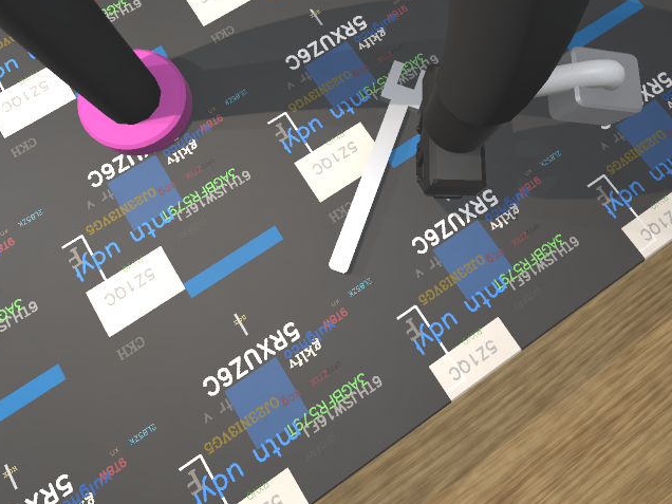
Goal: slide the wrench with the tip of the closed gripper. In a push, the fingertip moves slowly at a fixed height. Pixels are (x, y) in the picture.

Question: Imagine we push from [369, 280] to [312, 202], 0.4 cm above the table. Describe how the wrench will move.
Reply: It slides, and turns clockwise by about 30° (seen from above).
